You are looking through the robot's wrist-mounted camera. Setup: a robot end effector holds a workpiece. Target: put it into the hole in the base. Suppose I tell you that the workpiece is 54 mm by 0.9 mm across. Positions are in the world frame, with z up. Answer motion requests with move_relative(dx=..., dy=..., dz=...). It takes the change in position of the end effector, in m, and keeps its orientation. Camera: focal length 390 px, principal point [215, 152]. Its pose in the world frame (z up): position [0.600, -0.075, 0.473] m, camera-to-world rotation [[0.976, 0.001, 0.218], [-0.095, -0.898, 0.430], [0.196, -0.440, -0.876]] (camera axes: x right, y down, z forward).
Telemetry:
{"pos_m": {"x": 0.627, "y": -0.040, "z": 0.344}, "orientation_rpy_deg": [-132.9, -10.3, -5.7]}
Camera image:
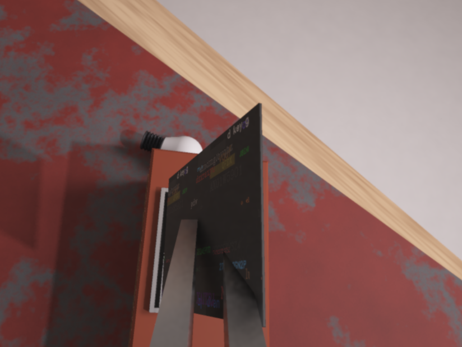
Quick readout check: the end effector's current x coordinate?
0.627
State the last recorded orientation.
[-132.9, -10.3, -5.7]
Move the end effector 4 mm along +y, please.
move_relative(dx=0.000, dy=0.004, dz=0.000)
